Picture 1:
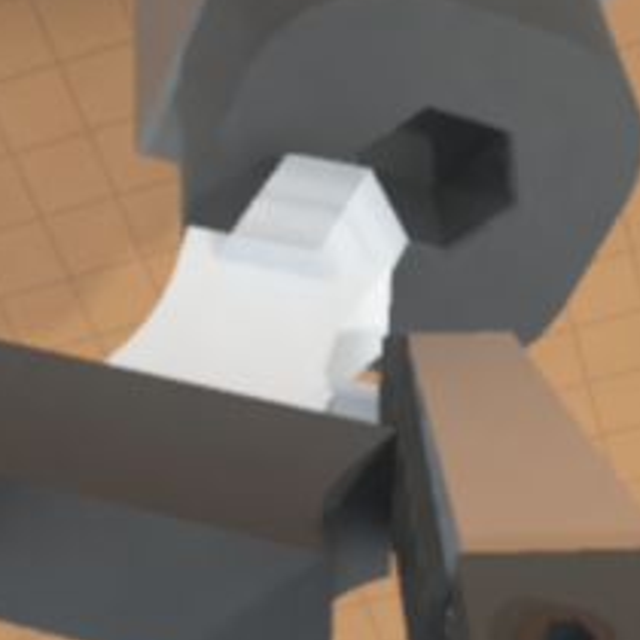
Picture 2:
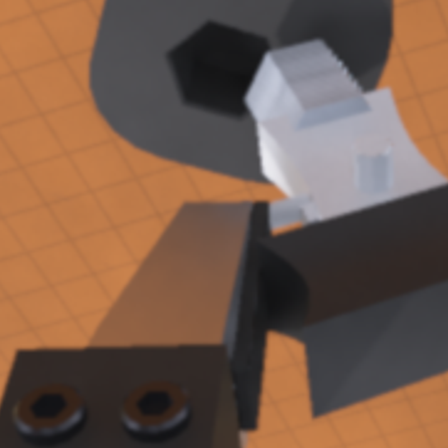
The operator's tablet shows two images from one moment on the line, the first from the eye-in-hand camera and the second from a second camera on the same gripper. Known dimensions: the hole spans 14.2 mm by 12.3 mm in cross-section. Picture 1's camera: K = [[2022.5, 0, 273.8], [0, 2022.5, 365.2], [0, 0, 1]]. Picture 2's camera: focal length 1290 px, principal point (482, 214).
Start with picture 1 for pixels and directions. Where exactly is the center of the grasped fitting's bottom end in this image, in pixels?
(328, 221)
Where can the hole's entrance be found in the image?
(436, 182)
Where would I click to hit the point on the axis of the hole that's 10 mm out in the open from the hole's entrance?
(451, 254)
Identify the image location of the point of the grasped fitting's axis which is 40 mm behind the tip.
(134, 531)
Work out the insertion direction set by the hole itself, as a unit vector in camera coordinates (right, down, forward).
[-0.06, -0.62, 0.78]
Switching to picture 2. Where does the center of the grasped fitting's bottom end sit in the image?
(297, 84)
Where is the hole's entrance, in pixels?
(225, 71)
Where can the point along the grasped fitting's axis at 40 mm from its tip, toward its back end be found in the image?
(433, 295)
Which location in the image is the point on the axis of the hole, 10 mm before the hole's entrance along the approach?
(216, 117)
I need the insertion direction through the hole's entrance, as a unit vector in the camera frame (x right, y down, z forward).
[-0.06, -0.62, 0.78]
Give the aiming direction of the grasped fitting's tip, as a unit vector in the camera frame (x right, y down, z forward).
[-0.44, -0.59, 0.67]
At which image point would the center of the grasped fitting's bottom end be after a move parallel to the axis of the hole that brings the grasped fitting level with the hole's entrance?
(299, 65)
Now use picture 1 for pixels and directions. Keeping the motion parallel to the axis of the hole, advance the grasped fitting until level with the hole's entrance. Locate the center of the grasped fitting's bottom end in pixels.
(324, 191)
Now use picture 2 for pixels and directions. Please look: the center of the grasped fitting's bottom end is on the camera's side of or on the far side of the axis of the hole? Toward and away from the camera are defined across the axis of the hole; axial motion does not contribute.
Camera's side
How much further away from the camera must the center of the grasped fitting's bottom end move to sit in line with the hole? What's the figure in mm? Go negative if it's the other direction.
2.6
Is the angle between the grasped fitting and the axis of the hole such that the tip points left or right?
Left
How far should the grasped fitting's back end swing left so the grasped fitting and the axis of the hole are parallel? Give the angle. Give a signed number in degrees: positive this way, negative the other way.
22.8
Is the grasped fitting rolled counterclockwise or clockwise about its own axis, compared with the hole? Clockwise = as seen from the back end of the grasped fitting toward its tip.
Counterclockwise
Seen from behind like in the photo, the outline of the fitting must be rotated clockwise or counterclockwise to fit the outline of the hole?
clockwise
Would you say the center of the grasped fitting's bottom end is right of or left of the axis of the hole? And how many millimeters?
Right, 8.8 mm
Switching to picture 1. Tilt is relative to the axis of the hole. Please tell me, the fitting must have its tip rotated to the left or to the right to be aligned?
To the left.
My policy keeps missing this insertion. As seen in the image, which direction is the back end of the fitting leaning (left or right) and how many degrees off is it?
Left, 22.0 degrees
